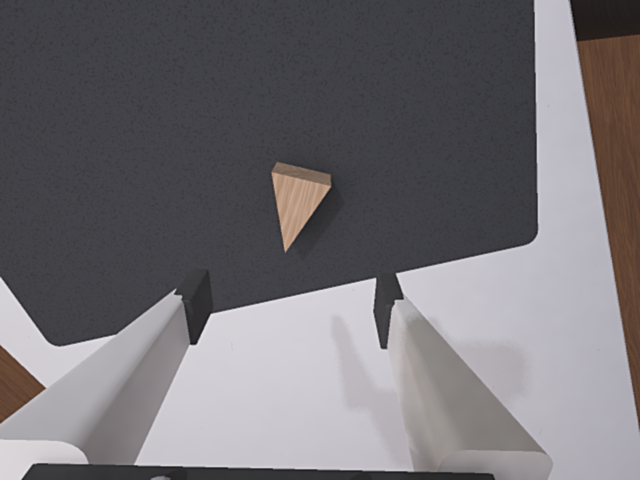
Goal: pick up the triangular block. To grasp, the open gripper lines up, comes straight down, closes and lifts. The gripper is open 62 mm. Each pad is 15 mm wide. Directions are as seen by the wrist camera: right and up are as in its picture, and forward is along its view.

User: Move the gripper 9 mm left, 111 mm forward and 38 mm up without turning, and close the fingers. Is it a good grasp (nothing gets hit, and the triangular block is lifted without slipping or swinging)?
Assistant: No.

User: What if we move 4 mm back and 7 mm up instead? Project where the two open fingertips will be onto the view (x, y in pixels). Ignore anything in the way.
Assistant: [208, 271] and [376, 274]

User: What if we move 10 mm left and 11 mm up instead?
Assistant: [184, 260] and [347, 264]

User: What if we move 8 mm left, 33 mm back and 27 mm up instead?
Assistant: [152, 210] and [364, 215]

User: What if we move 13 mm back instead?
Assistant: [200, 294] and [380, 298]
